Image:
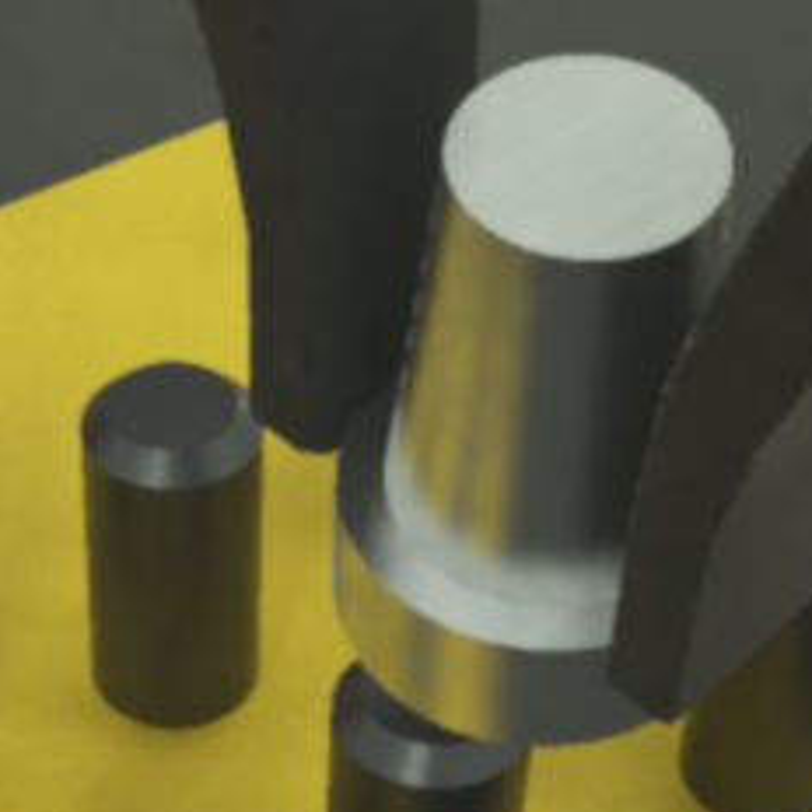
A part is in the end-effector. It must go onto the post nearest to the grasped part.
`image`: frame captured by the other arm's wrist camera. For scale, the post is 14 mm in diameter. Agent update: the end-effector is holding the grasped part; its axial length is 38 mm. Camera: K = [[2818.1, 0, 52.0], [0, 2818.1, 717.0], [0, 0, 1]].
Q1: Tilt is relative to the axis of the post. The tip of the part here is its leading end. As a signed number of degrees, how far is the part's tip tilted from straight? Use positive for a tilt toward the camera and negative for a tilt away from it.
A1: -7.5°
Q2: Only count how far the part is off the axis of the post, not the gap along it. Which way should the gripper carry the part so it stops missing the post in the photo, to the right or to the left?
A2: It should carry it to the left.
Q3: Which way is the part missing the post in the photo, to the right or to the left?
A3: It's missing it to the right.
